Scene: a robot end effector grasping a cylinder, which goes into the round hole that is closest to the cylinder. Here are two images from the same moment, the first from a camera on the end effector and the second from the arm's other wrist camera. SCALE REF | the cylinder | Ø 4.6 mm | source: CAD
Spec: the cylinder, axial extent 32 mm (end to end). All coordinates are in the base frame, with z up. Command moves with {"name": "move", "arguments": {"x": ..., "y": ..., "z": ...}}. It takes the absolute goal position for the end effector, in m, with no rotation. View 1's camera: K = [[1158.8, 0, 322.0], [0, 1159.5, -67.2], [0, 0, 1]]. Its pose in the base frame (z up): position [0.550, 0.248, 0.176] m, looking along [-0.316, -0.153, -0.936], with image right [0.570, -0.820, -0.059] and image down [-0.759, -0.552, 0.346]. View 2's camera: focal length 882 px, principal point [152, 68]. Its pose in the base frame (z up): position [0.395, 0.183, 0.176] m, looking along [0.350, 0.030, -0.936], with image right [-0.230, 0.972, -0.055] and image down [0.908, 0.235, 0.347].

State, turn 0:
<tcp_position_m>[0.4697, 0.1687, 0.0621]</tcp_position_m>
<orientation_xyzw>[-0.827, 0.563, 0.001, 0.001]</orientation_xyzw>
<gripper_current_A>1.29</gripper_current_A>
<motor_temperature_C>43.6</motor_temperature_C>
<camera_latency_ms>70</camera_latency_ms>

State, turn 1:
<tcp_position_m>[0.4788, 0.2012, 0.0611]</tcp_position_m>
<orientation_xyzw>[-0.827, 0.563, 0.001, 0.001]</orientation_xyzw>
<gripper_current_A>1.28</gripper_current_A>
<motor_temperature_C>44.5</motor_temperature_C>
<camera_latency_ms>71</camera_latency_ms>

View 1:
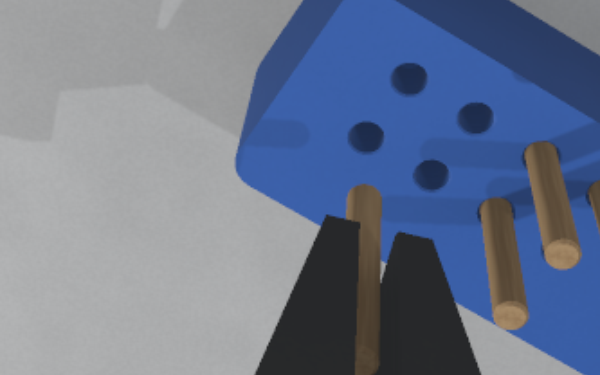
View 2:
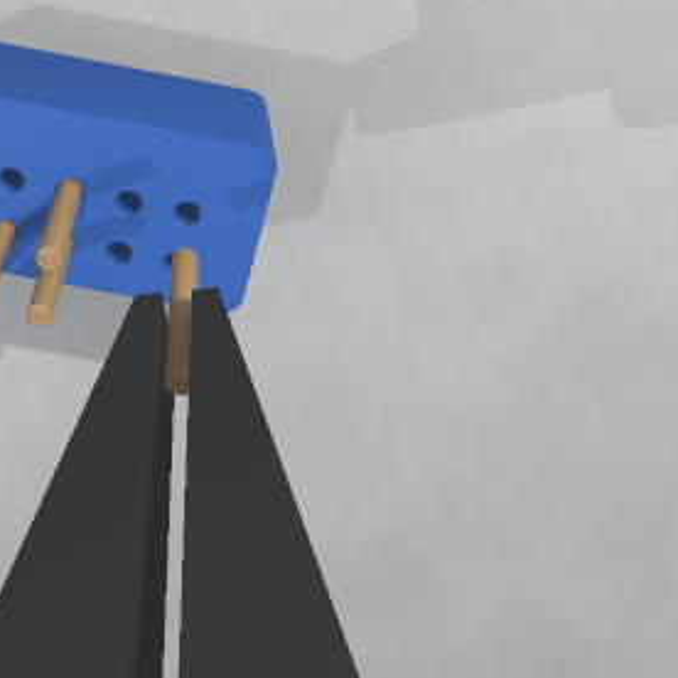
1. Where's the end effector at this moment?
[0.4788, 0.2012, 0.0611]

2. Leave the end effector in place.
{"name": "move", "arguments": {"x": 0.4788, "y": 0.2012, "z": 0.0611}}

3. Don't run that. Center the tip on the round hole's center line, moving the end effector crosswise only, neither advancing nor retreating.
{"name": "move", "arguments": {"x": 0.4788, "y": 0.2013, "z": 0.0611}}

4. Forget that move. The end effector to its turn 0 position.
{"name": "move", "arguments": {"x": 0.4697, "y": 0.1687, "z": 0.0621}}

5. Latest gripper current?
1.28 A
